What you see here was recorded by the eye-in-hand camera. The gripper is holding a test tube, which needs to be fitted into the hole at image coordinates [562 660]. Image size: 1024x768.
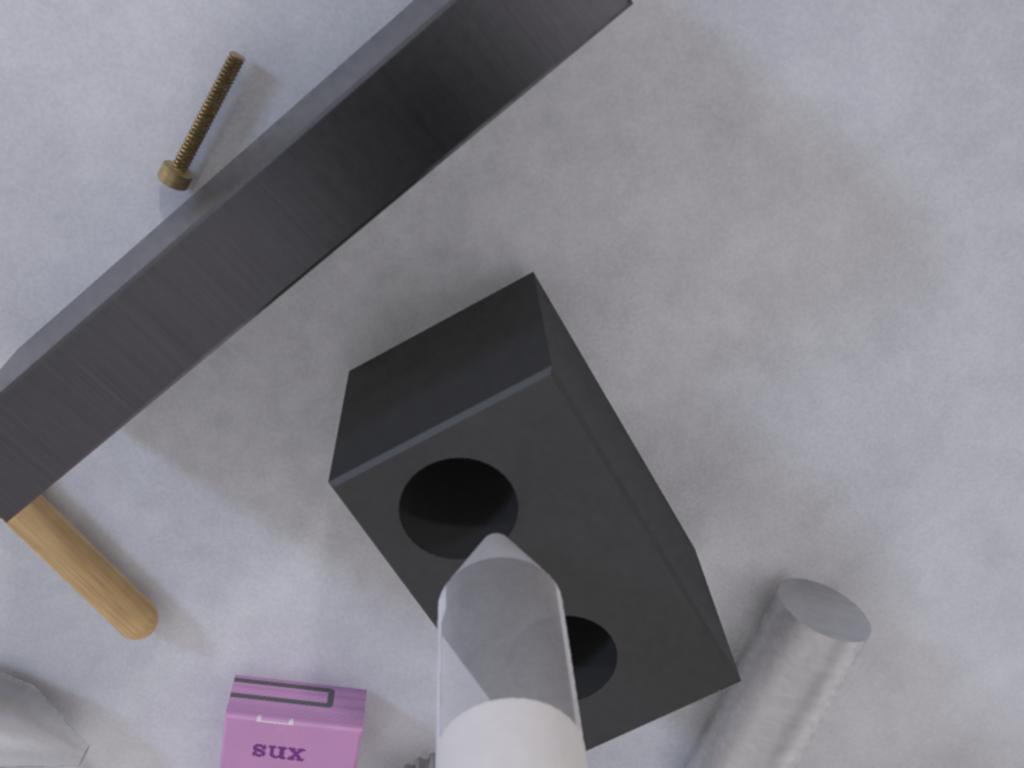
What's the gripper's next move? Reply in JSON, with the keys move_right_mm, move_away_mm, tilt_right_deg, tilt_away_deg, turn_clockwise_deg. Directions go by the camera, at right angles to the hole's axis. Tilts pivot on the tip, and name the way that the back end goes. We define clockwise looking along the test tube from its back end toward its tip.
{"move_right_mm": 9.1, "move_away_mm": 29.0, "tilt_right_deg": 0, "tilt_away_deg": 0, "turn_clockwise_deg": 0}
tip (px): (496, 545)
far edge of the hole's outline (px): (566, 702)
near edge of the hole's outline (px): (558, 615)
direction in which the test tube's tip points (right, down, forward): [-0.05, -0.44, 0.90]
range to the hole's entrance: 20.3 cm
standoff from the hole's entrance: 5 mm
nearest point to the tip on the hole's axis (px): (565, 678)
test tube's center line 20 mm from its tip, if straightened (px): (501, 623)
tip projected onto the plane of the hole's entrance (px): (494, 528)
